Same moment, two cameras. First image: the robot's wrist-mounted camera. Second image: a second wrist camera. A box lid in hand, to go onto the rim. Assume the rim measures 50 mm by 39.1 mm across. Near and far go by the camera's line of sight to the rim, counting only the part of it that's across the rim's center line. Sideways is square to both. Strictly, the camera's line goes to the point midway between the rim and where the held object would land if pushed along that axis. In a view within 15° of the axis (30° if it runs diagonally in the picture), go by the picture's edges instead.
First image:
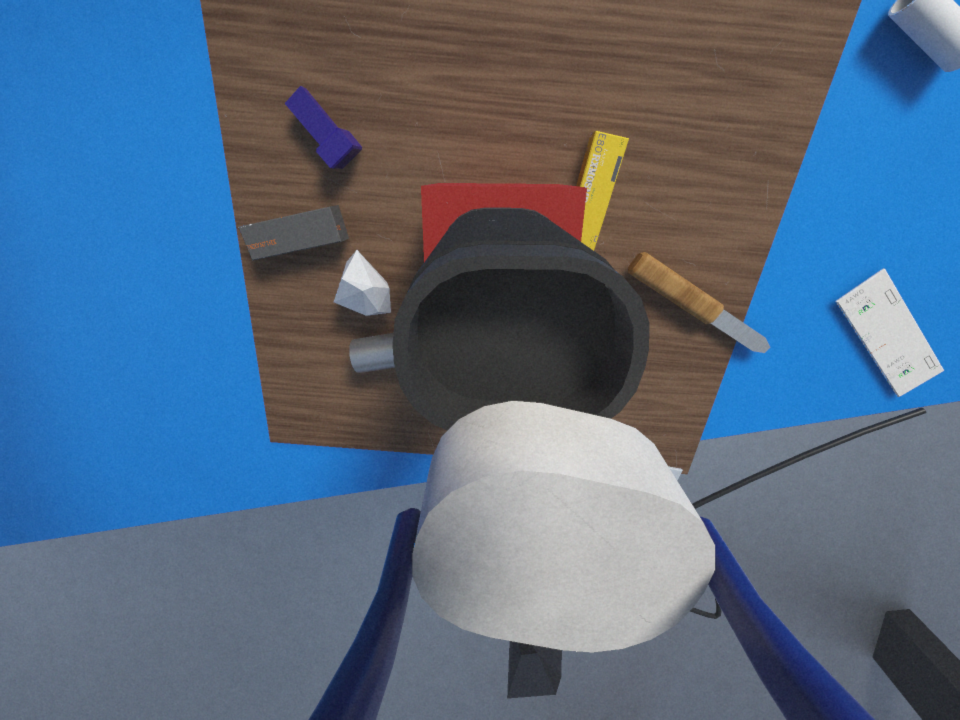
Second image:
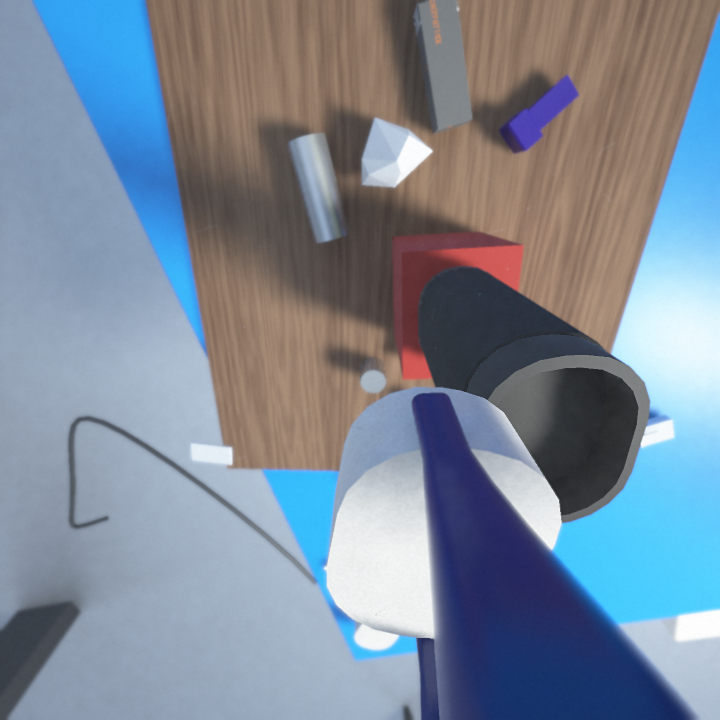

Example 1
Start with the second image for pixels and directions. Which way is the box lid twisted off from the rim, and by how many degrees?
Clockwise, 13°
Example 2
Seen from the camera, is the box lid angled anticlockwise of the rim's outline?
No
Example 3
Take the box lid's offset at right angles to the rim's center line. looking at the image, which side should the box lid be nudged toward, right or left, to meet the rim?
right
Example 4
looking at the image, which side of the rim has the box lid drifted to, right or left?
left
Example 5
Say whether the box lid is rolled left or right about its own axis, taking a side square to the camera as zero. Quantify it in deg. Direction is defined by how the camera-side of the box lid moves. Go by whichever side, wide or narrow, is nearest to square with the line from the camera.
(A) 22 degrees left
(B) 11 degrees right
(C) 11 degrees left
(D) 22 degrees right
D
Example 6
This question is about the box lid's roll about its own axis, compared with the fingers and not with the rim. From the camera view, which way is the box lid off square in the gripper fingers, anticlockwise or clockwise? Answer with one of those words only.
clockwise
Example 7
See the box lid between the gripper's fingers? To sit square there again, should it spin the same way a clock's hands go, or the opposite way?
It should spin the opposite way to a clock's hands, by 13°.
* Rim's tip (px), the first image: (519, 356)
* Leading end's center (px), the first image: (545, 487)
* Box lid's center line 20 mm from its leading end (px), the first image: (559, 564)
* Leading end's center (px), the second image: (422, 479)
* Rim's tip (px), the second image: (556, 450)
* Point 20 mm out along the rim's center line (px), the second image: (605, 515)
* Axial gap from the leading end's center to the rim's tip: 1 mm
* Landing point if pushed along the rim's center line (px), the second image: (422, 478)
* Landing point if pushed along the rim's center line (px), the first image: (544, 485)
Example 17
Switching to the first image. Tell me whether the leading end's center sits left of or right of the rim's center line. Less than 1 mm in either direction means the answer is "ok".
ok
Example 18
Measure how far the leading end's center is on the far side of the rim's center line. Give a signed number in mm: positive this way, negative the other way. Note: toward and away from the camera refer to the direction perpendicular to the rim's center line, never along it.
+33
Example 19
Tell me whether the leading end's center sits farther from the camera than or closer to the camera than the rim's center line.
Farther
